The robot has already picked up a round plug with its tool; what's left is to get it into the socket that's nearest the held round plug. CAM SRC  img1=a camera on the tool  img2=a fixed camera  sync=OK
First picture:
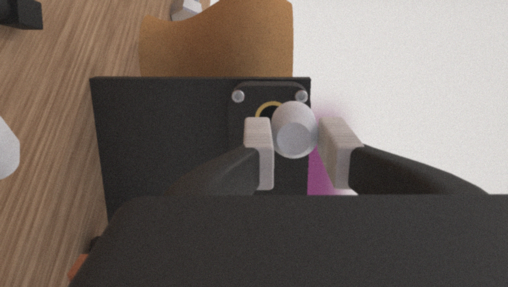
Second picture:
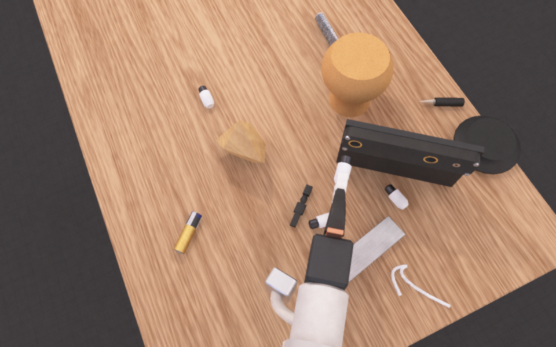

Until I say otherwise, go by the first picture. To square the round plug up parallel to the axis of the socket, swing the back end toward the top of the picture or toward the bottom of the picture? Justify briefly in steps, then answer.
Tip at [293, 116]
30 mm back along its center line: [293, 130]
If it were straight, that would be at [297, 134]
The difference has a component of 3.7 px toward the top of the picture
At about 2.41 px/mm, that's 3.7 / 2.41 = 1.5 mm
Its back end leans asin(1.5 / 30) = 3° that way, so its tip points toward the bottom of the picture
=> Down
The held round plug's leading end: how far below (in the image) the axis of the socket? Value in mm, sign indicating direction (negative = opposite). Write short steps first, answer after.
Tip at [293, 116], socket at [272, 119]
Gap along the axis ≈ 26.7 mm
Pushed straight in, it lands at [290, 104]
Its miss has a component of 14.5 px toward the top of the picture
Scale that way ≈ 1.81 px/mm
Offset = 14.5 / 1.81 = 8.0 mm
=> -8.0
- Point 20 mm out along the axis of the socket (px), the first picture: [273, 128]
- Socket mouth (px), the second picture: [355, 144]
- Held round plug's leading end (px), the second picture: [347, 156]
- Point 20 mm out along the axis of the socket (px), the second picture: [352, 156]
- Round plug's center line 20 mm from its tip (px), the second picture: [343, 169]
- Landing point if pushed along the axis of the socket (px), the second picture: [350, 139]
